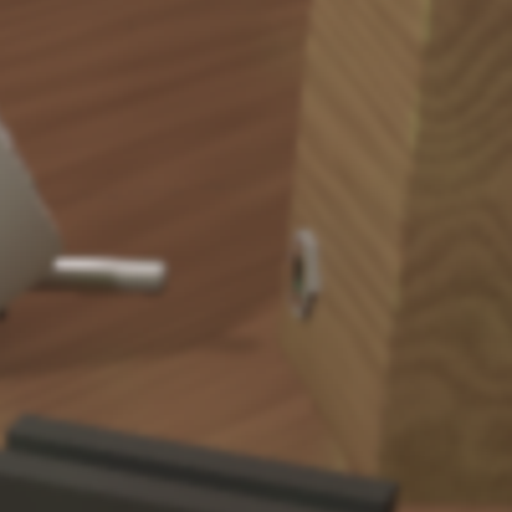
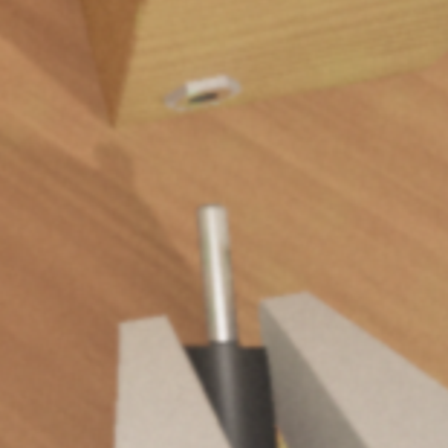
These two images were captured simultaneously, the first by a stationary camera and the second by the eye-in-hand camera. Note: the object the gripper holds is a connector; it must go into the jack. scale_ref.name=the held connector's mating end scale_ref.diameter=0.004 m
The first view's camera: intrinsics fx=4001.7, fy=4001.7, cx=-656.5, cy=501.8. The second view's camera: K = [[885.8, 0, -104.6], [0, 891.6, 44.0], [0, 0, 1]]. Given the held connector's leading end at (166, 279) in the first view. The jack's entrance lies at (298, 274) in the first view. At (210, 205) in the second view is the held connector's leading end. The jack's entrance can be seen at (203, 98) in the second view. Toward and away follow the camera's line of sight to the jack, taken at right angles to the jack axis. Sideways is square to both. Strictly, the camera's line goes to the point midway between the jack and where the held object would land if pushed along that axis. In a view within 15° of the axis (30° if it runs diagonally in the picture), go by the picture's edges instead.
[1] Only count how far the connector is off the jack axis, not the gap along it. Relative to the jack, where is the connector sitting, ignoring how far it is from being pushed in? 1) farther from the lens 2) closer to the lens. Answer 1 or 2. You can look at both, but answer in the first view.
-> 1
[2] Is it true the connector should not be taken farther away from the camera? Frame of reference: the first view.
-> Yes
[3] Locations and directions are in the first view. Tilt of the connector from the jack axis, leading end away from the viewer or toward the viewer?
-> Toward
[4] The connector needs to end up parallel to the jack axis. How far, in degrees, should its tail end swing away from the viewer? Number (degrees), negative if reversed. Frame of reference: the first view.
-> -10
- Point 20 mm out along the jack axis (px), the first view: (123, 274)
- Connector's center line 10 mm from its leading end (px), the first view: (78, 275)
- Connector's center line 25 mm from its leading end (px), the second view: (228, 404)
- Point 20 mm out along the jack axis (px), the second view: (245, 241)
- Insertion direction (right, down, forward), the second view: [-0.15, -0.92, 0.37]
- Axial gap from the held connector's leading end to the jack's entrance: 14.5 mm
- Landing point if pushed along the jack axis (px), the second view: (182, 105)
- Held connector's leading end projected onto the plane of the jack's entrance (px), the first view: (291, 279)
